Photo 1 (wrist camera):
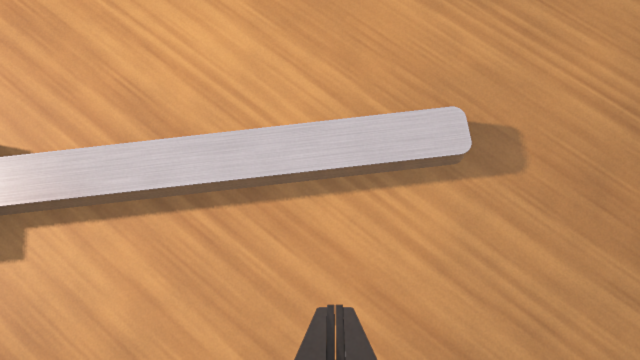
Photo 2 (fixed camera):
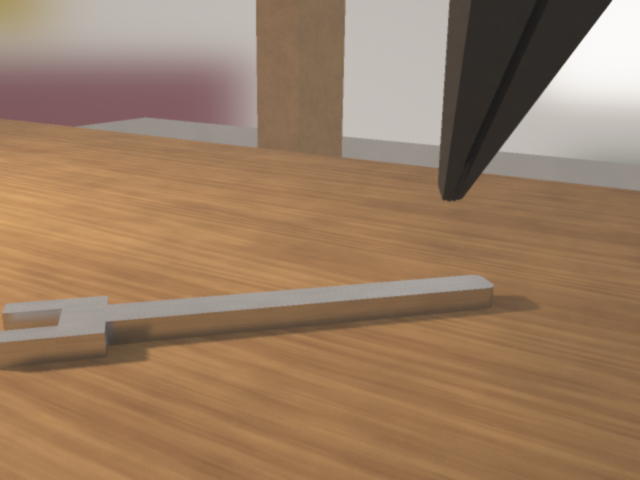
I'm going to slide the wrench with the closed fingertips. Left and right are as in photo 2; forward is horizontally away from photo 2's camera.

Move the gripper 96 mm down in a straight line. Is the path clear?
No.
